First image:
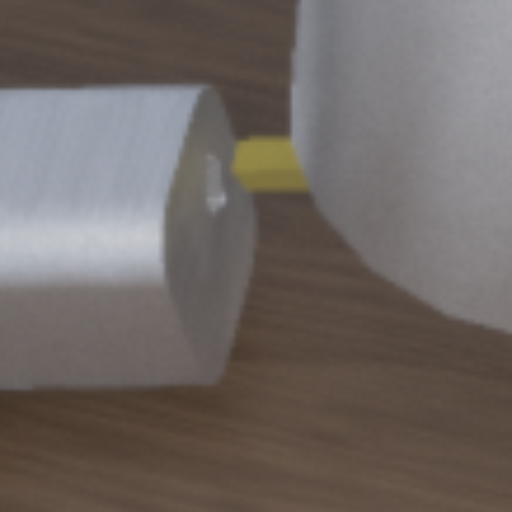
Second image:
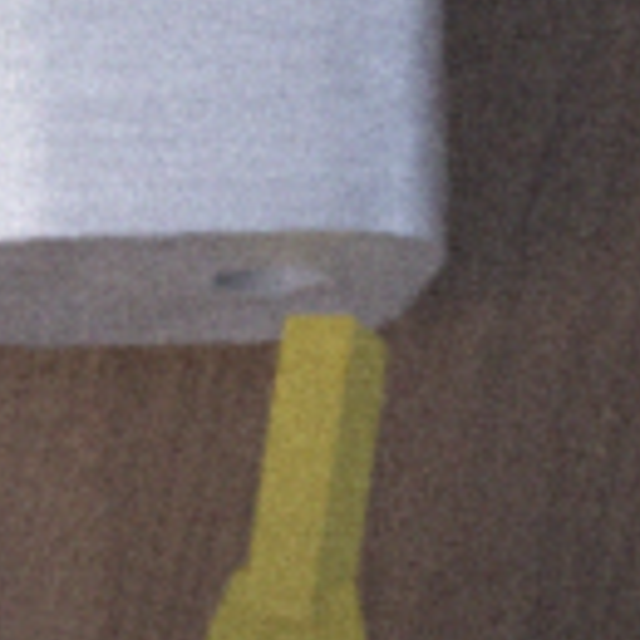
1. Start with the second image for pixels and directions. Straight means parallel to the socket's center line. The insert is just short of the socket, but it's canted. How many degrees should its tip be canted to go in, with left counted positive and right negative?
+9°
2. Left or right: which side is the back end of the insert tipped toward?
Left
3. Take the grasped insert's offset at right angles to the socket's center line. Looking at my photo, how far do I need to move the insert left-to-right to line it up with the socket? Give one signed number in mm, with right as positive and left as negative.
-3.6 mm
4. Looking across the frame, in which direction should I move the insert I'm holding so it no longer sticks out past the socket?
To the left.
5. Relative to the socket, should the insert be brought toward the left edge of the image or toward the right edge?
It should be brought toward the left edge.
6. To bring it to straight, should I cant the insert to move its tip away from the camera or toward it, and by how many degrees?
Tip toward the camera, 15°
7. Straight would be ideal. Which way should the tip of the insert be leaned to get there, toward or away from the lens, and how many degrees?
Toward the lens, 15°
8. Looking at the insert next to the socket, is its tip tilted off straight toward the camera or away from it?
Its tip is tilted off away from the camera.
